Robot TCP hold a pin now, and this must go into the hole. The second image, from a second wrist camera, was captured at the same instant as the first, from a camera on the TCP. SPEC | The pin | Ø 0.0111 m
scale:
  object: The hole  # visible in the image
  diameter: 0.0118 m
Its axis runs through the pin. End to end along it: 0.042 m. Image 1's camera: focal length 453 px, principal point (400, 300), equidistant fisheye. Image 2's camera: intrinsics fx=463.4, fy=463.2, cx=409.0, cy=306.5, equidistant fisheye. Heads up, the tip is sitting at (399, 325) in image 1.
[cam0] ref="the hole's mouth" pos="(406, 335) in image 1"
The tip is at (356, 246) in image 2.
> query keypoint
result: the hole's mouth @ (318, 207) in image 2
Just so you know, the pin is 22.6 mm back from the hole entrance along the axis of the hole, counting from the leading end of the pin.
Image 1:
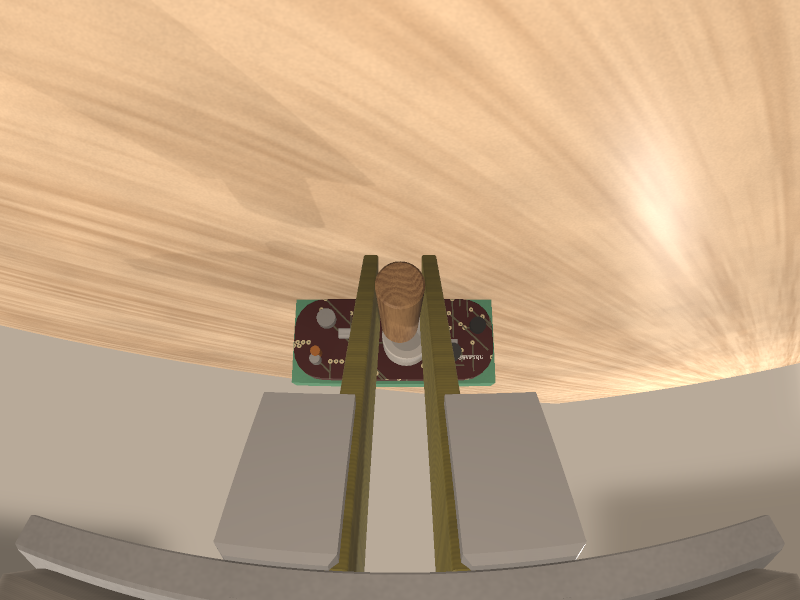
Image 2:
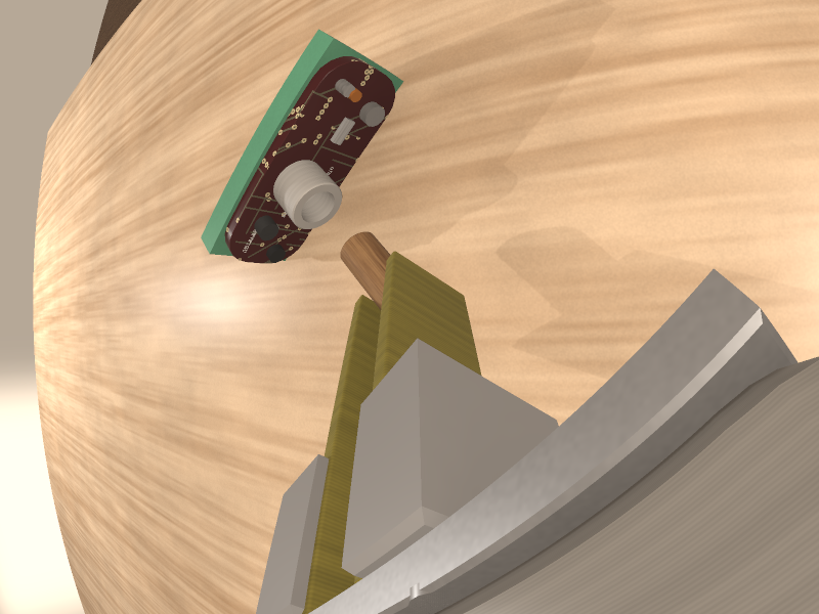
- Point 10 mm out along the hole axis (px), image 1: (407, 328)
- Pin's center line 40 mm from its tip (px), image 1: (400, 286)
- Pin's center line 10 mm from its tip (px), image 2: (376, 270)
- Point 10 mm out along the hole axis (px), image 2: (334, 226)
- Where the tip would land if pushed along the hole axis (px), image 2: (316, 199)
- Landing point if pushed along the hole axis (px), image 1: (399, 341)
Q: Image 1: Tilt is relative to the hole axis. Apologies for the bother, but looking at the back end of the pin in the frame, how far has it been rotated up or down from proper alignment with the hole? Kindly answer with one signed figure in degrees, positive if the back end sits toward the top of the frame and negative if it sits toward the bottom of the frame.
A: -2°
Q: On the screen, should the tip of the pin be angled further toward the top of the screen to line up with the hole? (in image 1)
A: No
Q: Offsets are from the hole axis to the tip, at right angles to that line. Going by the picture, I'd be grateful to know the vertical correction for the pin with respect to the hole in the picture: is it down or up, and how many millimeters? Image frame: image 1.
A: Up, 2 mm
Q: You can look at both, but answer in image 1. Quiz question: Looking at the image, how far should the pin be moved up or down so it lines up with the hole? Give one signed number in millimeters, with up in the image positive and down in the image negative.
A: +2 mm
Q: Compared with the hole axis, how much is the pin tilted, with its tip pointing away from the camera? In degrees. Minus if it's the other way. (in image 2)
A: 2
